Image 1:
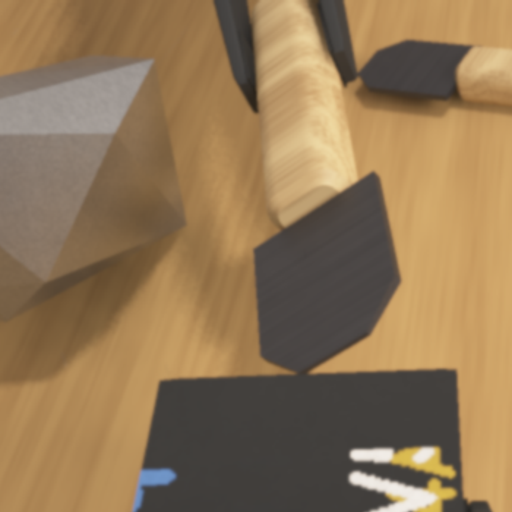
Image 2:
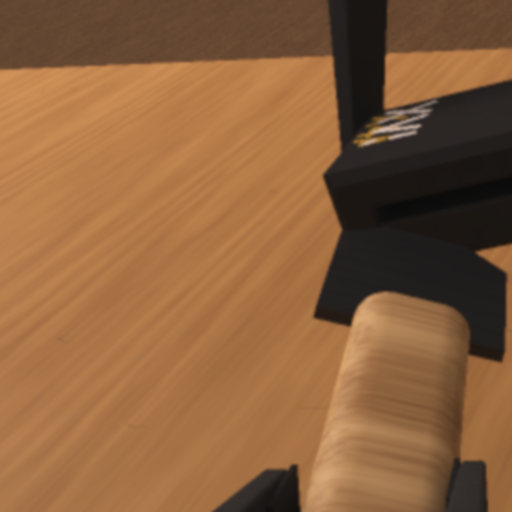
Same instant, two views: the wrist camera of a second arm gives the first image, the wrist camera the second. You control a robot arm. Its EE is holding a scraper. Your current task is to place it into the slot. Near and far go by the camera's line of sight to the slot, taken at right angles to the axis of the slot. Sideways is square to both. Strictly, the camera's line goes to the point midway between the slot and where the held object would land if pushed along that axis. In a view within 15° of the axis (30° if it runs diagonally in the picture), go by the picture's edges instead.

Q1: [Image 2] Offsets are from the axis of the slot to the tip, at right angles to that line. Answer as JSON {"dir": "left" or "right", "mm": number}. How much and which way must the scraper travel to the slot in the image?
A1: {"dir": "right", "mm": 1}

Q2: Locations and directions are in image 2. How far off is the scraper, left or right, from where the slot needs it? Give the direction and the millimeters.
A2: 1 mm left

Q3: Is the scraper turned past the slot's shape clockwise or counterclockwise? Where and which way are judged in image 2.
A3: clockwise

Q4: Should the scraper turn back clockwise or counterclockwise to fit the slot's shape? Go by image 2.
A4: counterclockwise

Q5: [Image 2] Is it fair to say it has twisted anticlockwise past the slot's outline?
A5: No

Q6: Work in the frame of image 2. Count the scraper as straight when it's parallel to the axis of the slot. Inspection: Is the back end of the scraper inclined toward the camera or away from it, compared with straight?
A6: The back end is inclined 4° toward the camera.

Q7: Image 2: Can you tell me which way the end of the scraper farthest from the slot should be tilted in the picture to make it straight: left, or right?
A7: Left

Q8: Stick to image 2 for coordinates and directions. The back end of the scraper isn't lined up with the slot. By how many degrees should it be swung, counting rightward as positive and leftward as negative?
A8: -7°

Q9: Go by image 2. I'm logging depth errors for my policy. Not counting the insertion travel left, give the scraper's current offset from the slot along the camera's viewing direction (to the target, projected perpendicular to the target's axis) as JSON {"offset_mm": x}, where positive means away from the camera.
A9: {"offset_mm": 4}

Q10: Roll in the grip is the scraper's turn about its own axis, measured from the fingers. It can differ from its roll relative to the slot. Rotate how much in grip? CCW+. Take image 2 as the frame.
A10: +18°

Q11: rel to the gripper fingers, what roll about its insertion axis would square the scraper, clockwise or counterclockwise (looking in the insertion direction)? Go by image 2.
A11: counterclockwise
